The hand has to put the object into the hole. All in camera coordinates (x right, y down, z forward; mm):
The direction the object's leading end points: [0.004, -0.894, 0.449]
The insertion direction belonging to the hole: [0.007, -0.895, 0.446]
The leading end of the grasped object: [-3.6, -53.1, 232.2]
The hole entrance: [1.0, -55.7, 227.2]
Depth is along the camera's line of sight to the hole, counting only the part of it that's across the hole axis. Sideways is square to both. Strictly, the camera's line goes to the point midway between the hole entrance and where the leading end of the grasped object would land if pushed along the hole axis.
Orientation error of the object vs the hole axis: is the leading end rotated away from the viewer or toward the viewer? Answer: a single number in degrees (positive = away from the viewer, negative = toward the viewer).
0
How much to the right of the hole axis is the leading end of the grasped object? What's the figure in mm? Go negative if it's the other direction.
-4.6
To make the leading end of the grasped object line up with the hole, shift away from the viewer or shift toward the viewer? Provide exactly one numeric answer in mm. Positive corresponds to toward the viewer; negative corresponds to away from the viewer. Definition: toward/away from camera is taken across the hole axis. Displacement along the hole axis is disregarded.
5.7
